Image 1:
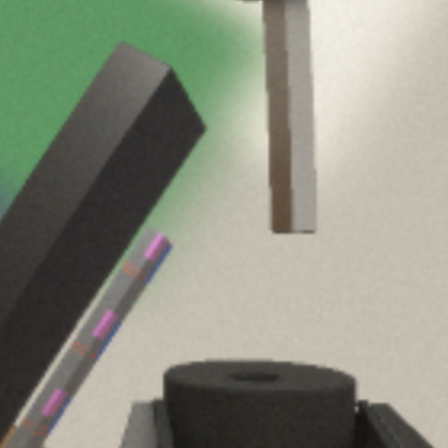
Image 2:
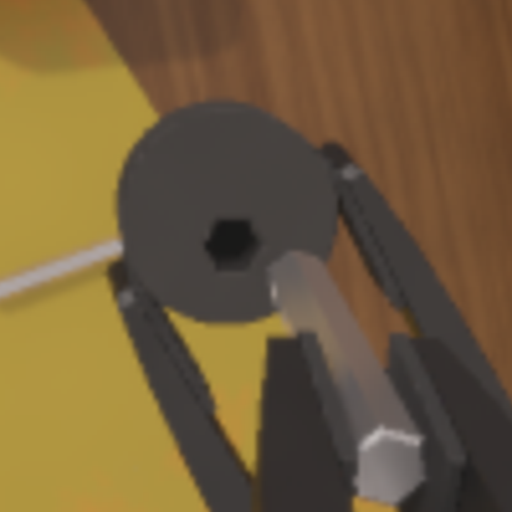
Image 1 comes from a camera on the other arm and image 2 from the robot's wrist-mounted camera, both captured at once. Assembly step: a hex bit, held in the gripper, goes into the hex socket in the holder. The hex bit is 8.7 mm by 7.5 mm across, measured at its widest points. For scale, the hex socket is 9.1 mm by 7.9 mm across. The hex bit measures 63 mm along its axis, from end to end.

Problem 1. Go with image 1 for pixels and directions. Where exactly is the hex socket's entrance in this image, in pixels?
[255, 377]
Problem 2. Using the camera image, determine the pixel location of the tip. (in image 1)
[294, 232]
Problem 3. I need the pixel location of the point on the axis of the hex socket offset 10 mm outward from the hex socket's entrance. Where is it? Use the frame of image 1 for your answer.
[257, 319]
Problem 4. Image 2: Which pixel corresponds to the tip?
[295, 277]
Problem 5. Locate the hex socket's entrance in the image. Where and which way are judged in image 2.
[233, 246]
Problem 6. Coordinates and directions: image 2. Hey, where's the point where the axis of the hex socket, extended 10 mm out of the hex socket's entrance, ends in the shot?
[240, 259]
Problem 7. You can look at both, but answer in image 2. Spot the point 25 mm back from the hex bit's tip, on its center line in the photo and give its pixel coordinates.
[324, 337]
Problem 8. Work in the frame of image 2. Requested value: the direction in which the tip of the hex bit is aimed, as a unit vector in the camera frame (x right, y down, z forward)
[-0.01, -0.38, 0.92]
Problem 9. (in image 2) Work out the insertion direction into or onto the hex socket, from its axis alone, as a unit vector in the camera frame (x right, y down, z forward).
[-0.02, -0.31, 0.95]
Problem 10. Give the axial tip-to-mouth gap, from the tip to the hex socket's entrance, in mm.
24.9
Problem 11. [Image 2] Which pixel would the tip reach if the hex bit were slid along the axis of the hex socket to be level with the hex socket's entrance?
[271, 243]
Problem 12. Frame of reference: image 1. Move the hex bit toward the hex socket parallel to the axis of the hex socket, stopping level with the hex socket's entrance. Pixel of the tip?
[289, 380]
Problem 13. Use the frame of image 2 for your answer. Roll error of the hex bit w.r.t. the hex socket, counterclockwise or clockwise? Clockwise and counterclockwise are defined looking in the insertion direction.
clockwise
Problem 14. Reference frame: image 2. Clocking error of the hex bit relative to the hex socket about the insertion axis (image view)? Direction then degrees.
CW 16.1 deg
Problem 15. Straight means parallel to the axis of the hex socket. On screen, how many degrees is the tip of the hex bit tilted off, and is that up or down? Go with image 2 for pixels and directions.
4.7°, up
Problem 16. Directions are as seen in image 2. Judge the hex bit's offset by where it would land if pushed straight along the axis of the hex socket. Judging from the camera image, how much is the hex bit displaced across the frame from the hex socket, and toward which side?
6.0 mm toward the right
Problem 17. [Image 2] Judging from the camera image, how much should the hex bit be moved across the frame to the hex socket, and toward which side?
6.0 mm toward the left
